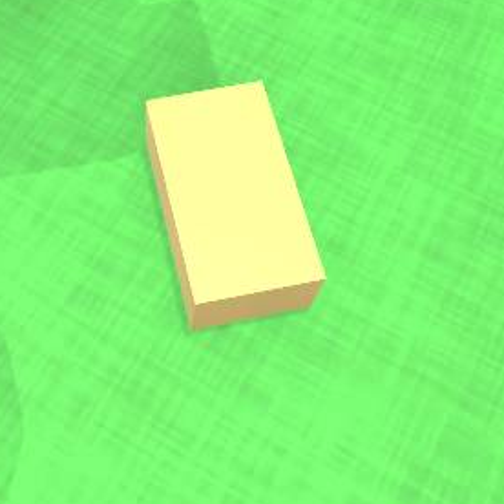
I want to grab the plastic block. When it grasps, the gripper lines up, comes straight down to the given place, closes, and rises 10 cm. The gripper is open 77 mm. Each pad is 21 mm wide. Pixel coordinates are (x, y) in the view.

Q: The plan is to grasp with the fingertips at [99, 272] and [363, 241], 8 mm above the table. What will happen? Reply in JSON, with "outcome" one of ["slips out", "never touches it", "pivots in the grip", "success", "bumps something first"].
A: {"outcome": "success"}
